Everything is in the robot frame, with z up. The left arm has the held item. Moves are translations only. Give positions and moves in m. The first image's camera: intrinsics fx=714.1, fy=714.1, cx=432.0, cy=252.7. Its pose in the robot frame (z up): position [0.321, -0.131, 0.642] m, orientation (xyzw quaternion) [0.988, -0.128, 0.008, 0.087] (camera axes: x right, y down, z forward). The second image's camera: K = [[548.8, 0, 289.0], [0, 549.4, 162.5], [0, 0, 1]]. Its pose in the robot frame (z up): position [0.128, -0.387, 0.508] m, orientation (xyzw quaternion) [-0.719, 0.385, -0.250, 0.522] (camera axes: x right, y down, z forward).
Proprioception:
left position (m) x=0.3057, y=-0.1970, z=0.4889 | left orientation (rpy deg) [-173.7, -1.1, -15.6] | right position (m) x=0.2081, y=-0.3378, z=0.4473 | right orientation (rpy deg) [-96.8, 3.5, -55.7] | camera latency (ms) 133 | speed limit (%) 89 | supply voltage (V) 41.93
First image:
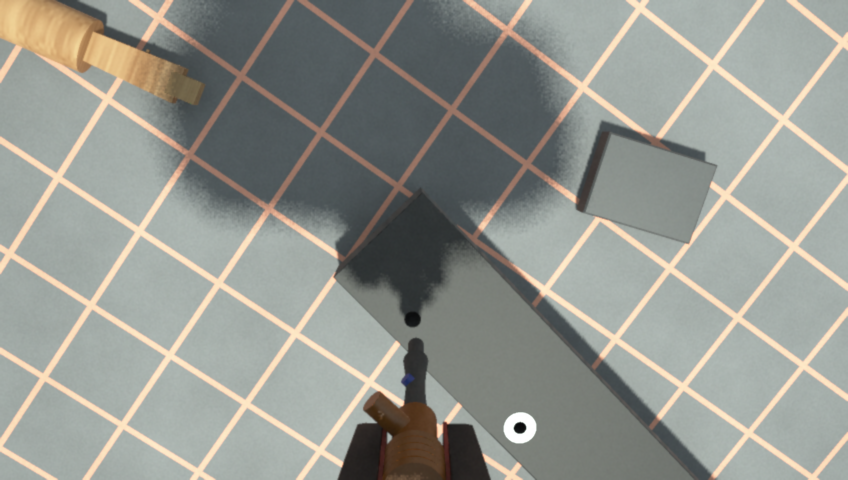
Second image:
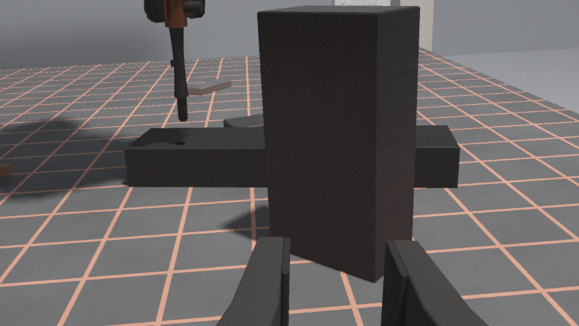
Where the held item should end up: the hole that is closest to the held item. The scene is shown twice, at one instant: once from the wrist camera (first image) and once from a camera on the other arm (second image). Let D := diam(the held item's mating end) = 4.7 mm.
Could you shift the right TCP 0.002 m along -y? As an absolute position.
x=0.2081, y=-0.3398, z=0.4473
